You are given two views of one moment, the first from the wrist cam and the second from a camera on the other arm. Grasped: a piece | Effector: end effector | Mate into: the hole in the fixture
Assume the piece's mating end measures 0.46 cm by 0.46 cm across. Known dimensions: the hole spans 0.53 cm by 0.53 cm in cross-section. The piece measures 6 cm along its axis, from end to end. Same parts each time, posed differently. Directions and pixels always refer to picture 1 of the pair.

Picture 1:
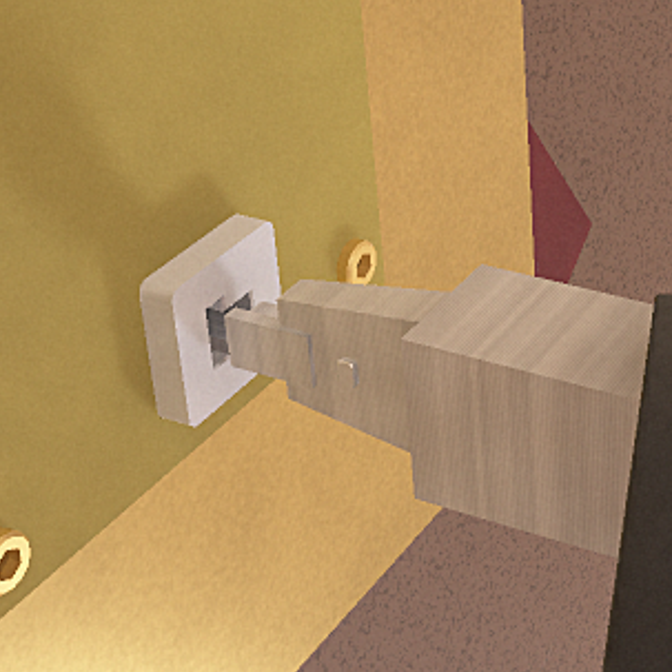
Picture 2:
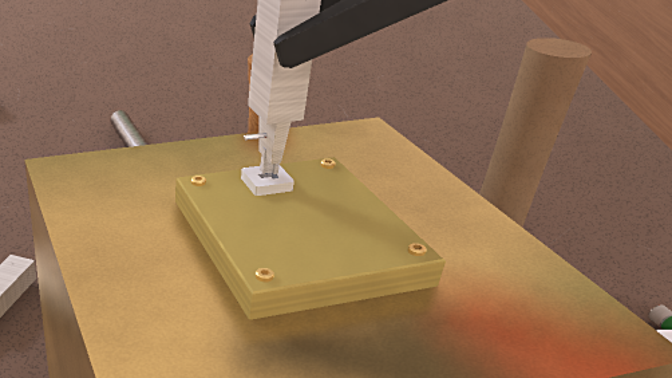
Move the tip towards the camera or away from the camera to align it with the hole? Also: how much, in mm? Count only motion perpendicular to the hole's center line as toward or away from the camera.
0.0 mm

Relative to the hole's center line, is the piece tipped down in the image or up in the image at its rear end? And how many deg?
0.0 deg

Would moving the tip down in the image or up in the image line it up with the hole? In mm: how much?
0.0 mm

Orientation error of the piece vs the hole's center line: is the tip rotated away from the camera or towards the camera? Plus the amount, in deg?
0.0 deg

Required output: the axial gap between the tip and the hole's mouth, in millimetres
1.2

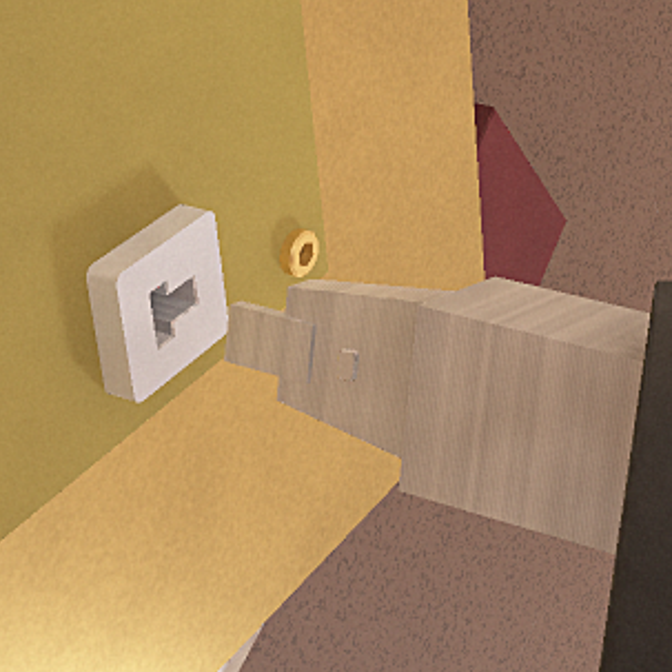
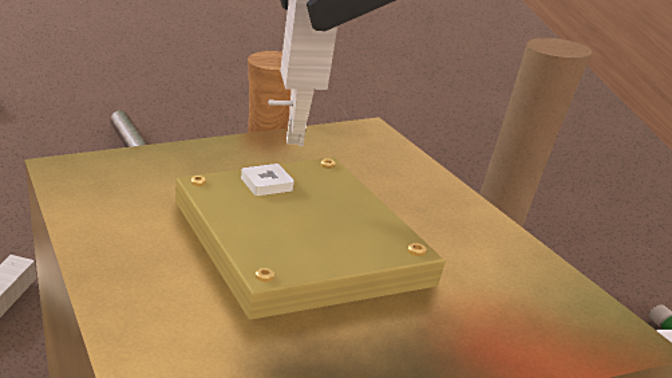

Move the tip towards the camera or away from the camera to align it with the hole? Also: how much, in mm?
6.7 mm away

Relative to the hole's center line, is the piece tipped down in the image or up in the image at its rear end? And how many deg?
0.0 deg

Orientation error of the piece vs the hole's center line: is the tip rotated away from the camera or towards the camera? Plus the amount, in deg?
0.1 deg towards

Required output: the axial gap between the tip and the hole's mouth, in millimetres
11.6

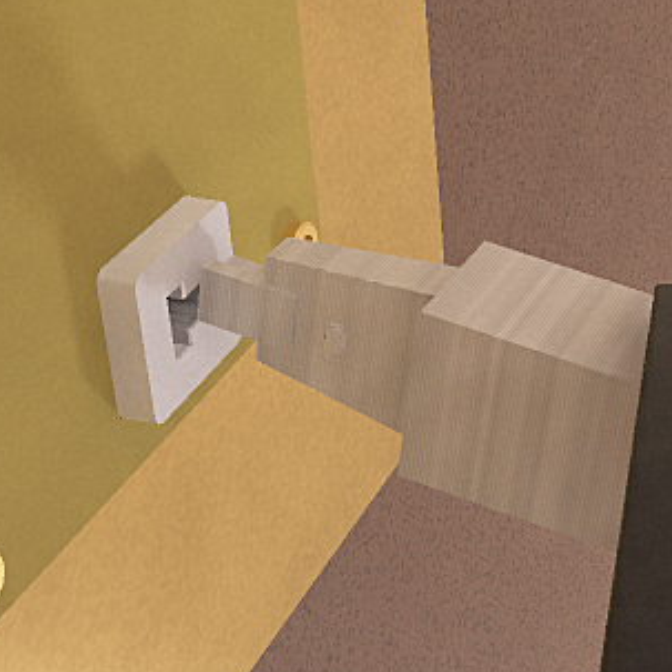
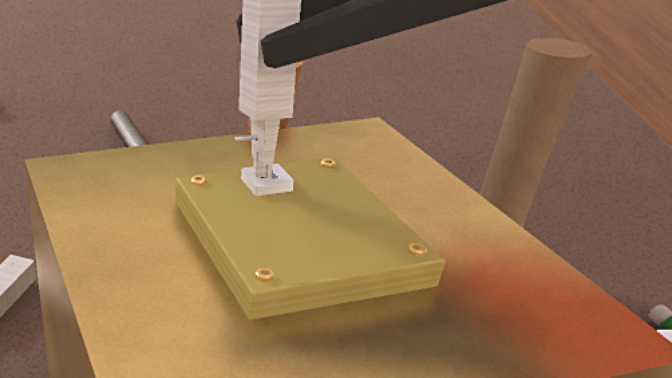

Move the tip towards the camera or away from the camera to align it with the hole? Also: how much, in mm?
1.4 mm towards

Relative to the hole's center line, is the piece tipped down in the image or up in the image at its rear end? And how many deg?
9.0 deg down

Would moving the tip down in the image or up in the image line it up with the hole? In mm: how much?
2.5 mm down

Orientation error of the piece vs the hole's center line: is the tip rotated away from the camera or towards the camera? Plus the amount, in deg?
4.9 deg towards

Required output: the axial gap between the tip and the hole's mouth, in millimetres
0.6

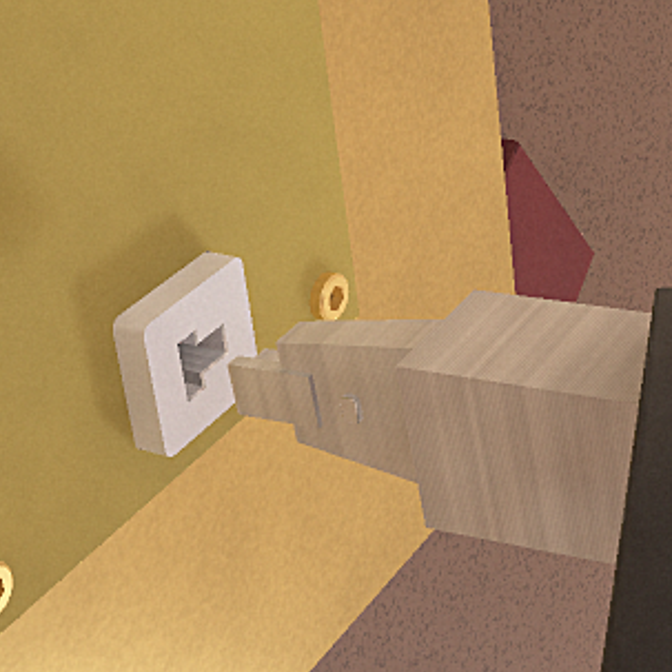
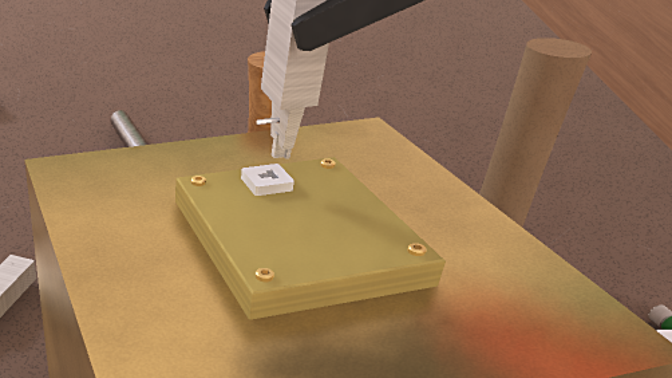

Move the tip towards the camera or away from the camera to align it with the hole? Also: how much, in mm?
2.8 mm away

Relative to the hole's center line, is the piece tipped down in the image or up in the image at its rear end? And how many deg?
3.1 deg up

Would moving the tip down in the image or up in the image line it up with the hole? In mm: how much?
0.6 mm up

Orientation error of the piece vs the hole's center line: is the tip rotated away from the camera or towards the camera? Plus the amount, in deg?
1.9 deg away

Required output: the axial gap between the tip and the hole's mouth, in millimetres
6.6
